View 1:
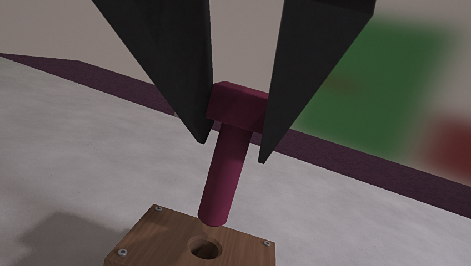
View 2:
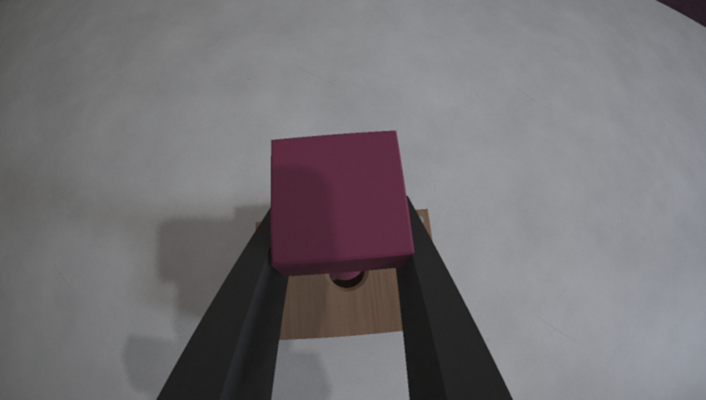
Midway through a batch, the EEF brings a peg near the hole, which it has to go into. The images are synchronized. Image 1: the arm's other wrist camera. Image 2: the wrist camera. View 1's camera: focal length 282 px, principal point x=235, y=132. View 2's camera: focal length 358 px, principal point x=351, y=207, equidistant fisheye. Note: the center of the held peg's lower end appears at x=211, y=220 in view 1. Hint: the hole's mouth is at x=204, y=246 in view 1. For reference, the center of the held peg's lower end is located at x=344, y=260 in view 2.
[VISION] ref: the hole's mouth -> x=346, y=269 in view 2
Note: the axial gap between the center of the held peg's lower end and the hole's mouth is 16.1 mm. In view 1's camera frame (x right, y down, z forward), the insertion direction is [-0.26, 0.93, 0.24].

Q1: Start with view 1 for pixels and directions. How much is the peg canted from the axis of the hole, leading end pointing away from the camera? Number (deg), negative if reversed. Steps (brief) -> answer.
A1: If it were straight, the peg would be seen about 58° from end-on
It's seen about 58° from end-on
Its back end leans 58 - 58 = 0°
=> 0
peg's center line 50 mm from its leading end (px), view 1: x=235, y=132
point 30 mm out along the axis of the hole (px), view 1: x=218, y=198
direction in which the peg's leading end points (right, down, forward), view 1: [-0.26, 0.93, 0.24]
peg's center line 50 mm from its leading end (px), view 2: x=340, y=223
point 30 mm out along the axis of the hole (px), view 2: x=345, y=255
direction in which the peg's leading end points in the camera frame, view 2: [0.00, 0.34, 0.94]
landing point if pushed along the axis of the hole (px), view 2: x=344, y=267
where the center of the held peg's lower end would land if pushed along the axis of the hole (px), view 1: x=204, y=245
